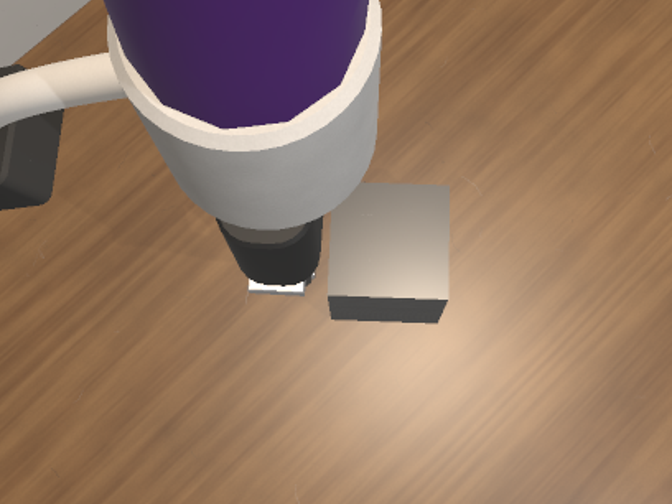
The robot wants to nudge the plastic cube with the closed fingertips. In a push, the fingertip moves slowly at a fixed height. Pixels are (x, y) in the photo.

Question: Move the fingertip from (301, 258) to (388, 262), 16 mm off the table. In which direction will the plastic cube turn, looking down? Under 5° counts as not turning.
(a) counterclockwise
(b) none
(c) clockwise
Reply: b
